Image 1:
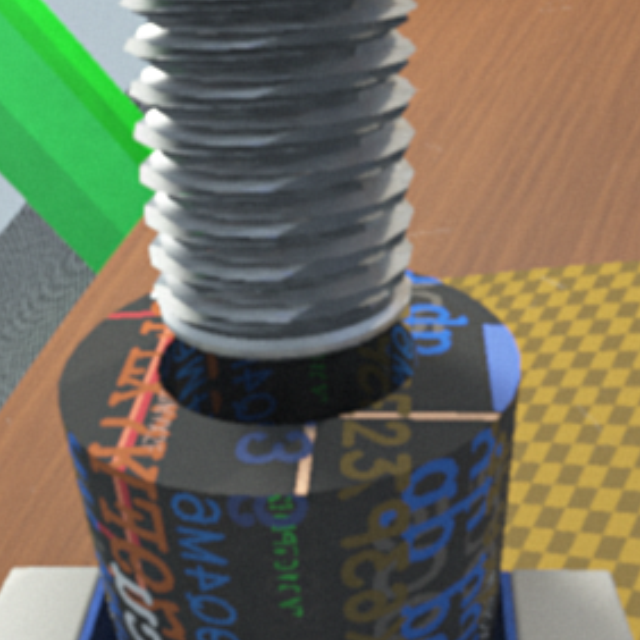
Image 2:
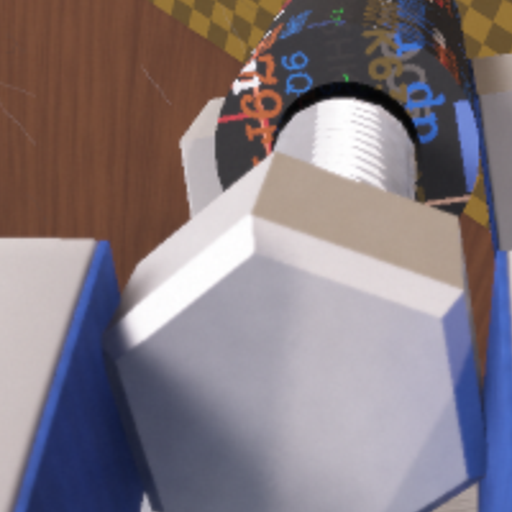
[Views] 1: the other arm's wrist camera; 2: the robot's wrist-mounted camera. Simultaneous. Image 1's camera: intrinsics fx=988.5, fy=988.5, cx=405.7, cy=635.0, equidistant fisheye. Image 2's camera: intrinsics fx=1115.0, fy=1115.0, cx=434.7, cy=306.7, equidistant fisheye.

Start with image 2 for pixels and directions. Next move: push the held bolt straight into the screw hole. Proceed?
Yes. It's lined up and straight, so slide it straight in.
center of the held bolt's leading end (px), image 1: [285, 302]
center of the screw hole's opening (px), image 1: [287, 353]
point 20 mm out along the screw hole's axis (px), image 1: [269, 49]
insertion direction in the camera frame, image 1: [-0.01, 0.69, 0.72]
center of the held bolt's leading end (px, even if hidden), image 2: [344, 164]
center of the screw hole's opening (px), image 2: [346, 154]
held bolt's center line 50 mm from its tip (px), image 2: [297, 404]
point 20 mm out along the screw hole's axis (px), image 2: [332, 220]
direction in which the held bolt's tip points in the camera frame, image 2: [-0.01, -0.44, 0.90]
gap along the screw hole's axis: 0.37 cm
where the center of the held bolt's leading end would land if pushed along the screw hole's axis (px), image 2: [346, 154]
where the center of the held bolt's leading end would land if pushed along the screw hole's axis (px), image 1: [288, 353]
